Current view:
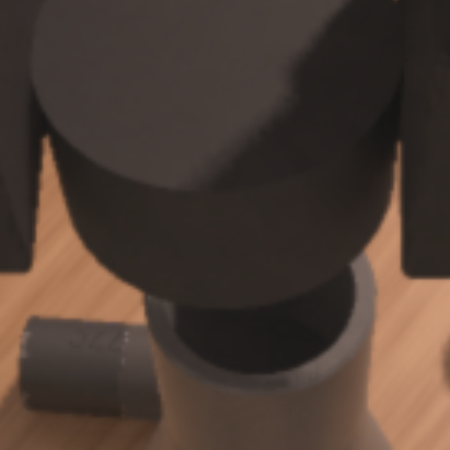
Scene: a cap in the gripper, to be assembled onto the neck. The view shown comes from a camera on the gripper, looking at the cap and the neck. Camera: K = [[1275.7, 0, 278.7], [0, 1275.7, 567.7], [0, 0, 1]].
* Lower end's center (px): [229, 174]
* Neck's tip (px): [259, 291]
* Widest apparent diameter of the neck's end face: 225 px
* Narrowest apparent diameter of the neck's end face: 190 px
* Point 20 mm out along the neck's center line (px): [253, 144]
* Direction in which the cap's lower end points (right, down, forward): [0.03, 0.41, 0.91]
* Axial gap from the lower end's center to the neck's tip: 16.6 mm
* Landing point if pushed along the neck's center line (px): [237, 291]
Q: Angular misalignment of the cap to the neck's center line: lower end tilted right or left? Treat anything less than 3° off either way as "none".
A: none
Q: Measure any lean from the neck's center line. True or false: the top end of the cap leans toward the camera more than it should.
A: False
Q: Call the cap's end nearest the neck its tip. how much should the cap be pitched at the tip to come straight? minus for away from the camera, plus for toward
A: -2°
